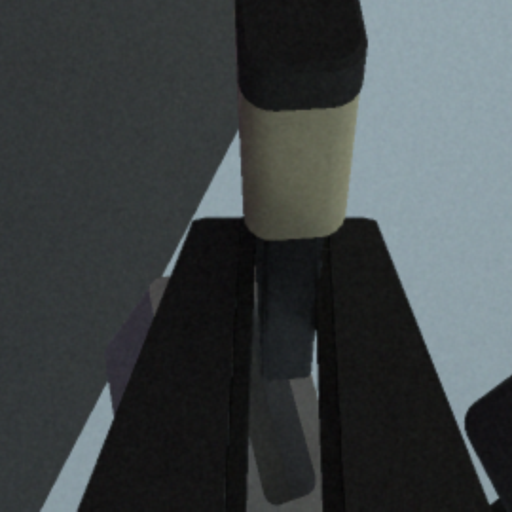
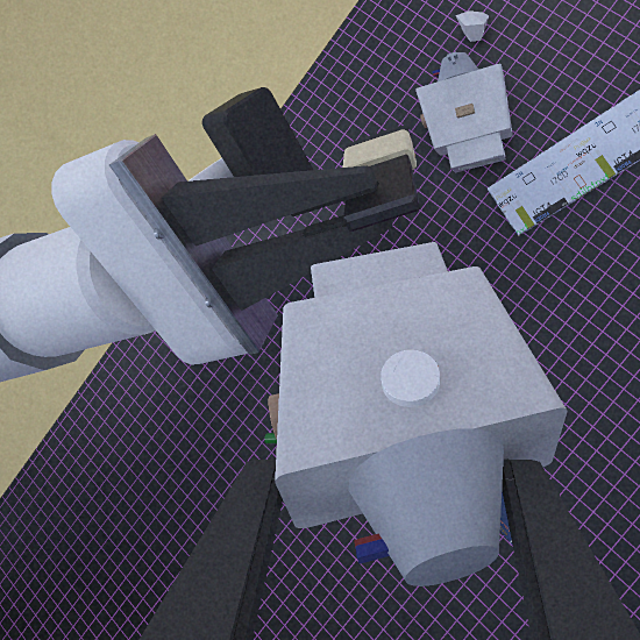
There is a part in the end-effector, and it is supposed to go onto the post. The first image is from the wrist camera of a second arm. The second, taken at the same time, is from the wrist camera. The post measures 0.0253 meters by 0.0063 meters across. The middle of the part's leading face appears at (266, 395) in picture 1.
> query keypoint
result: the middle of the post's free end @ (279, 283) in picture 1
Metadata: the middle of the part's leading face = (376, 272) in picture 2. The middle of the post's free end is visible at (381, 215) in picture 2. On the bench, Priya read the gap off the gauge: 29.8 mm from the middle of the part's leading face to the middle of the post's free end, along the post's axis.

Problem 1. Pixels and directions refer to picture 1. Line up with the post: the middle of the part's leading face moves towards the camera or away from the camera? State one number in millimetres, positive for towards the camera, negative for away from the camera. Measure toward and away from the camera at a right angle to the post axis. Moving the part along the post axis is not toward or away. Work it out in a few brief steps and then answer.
Picture 1: leading end at (266, 395), post at (279, 283)
Picture 2: leading end at (376, 272), post at (381, 215)
Let g be the gap along the axis, d the offset away from picture 1's camera, and s the offset to the right in picture 1
s ≈ -1.4 mm
In picture 1 it looks 15.5 mm out along the axis: 0.43 g - 0.9 d - 0.01 s = 15.5
In picture 2 it looks -2.3 mm across the axis (right is positive): 0.93 d - 0.38 s = -2.3
Solving: g = 29.6 mm, d = -3.0 mm
Answer: -3.0
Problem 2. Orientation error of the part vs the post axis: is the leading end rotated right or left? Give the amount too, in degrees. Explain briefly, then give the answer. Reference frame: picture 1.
Leading end at (266, 395)
10 mm back along its center line: (251, 414)
If it were straight, that would be at (266, 420)
The difference has a component of 15.5 px left
At about 6.16 px/mm, that's 15.5 / 6.16 = 2.5 mm
Its rear end leans asin(2.5 / 10) = 14° that way, so its leading end points right
Answer: 14° right
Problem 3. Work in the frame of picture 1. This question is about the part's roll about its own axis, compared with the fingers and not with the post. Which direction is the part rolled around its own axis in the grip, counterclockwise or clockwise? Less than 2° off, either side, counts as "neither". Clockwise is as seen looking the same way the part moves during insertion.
counterclockwise
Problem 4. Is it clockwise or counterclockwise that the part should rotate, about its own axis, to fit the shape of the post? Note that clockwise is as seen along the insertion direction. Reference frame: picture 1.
counterclockwise
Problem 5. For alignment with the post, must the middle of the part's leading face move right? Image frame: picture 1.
yes
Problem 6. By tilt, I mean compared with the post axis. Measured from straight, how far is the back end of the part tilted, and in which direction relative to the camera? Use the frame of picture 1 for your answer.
4°, away from the camera
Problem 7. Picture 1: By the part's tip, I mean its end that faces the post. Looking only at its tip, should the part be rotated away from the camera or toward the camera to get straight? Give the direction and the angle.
Away from the camera, 4°
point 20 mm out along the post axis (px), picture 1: (277, 346)
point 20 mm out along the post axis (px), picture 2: (383, 247)
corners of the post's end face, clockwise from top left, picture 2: (346, 221), (413, 199), (417, 210), (351, 231)
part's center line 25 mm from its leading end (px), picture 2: (394, 343)
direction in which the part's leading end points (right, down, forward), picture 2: [-0.22, -0.63, 0.74]
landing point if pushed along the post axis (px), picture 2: (375, 222)
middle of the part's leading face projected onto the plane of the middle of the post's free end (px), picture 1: (268, 306)
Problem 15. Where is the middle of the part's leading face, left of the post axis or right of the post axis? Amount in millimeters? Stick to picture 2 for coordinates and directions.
2.3 mm left
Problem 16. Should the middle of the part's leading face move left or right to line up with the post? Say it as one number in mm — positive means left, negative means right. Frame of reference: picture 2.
-2.3
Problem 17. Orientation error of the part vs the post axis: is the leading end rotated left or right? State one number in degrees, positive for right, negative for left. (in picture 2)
-9
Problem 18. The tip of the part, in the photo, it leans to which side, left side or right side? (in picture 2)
left
